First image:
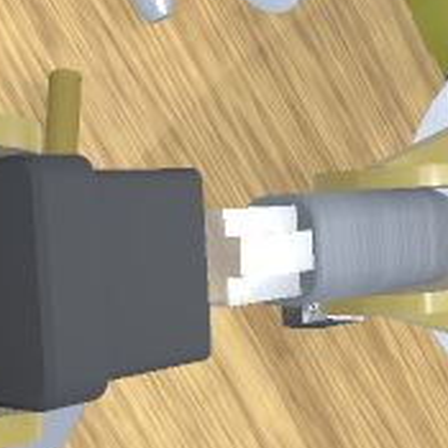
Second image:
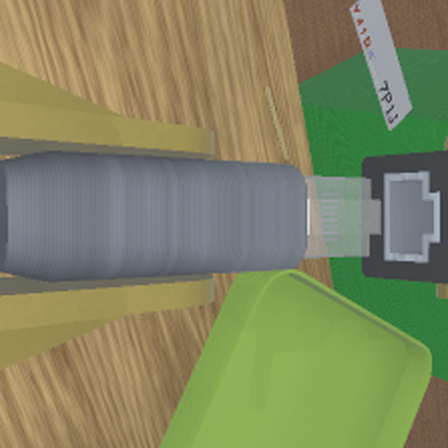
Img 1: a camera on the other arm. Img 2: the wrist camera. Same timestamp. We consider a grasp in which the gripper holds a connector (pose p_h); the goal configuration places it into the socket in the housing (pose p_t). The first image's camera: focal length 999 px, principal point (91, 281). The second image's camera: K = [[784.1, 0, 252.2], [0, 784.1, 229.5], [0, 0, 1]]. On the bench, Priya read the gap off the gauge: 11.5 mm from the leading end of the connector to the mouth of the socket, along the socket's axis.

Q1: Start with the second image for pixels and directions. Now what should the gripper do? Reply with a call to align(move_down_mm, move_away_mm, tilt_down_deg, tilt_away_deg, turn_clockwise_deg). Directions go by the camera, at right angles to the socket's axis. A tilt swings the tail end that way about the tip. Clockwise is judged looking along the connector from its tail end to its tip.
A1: align(0.0, -0.1, 0, 0, 0)
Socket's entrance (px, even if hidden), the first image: (138, 266)
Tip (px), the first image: (204, 258)
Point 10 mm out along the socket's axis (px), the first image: (196, 259)
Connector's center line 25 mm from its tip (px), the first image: (321, 246)
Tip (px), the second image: (355, 217)
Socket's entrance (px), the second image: (406, 217)
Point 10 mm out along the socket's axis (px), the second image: (362, 217)
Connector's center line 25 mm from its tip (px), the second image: (223, 216)
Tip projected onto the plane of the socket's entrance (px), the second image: (405, 217)
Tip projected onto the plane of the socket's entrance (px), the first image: (137, 265)
